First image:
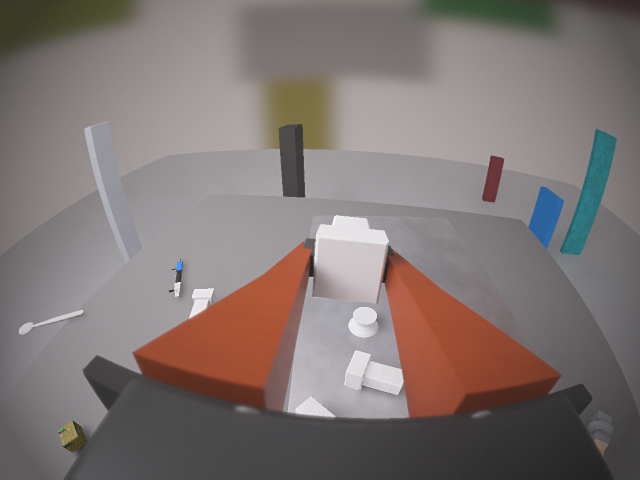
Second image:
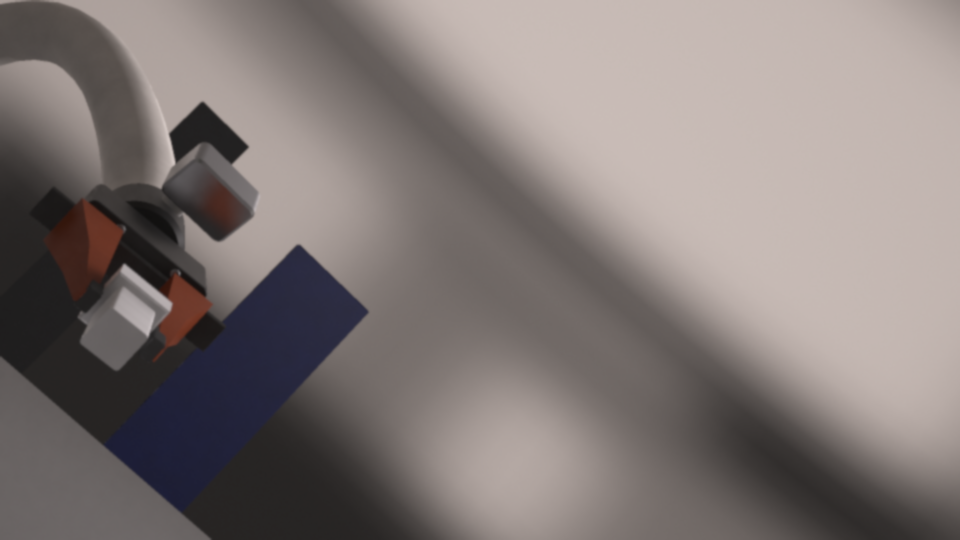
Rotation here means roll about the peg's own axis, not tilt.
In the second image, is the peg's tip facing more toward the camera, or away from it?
Toward
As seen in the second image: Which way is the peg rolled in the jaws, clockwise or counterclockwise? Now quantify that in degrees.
0°
